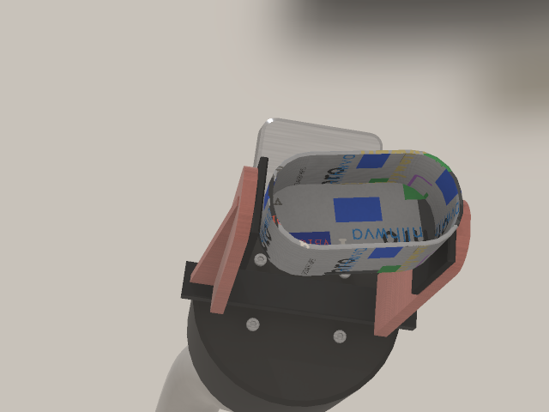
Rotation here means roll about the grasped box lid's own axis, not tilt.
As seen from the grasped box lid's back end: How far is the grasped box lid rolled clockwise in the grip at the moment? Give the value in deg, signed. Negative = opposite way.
11

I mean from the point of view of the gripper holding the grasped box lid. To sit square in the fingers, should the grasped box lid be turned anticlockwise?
yes

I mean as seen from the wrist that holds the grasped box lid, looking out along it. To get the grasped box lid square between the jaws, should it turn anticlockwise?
yes

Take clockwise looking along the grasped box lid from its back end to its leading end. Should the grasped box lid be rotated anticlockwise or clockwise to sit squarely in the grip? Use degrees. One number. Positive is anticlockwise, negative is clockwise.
11
